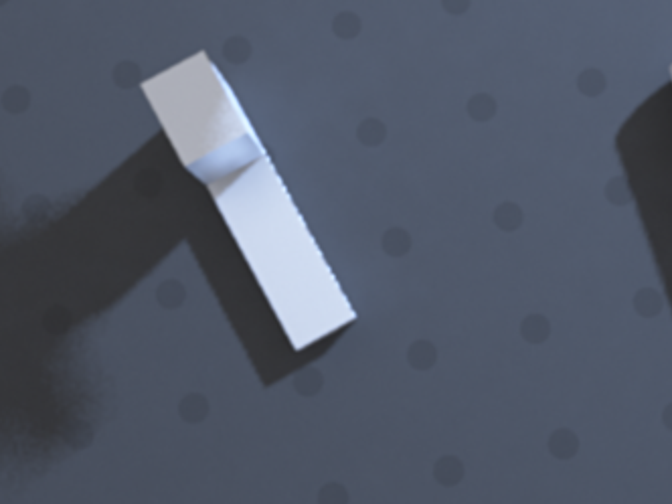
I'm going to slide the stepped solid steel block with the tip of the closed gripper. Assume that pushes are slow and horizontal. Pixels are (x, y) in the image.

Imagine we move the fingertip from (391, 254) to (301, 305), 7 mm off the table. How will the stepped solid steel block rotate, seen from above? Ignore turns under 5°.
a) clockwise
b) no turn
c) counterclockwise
a

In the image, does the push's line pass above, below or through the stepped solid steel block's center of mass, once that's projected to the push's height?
Below it

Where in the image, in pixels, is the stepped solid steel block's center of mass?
(234, 168)

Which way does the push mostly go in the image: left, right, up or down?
left
